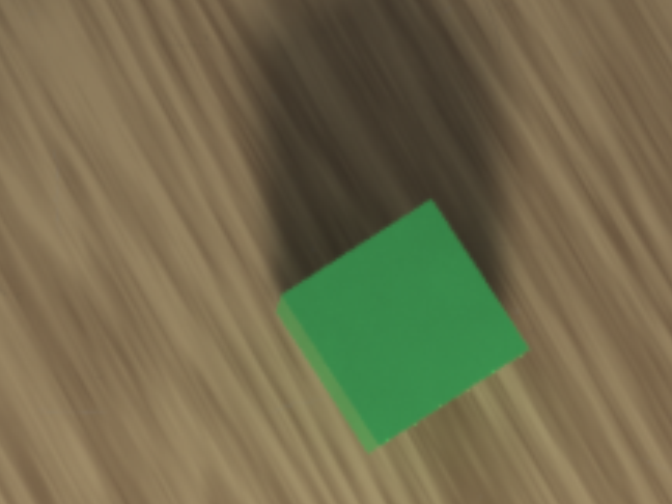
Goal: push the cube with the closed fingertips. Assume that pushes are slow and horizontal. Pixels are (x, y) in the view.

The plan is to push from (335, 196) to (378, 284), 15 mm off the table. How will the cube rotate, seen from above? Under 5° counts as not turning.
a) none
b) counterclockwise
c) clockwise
a
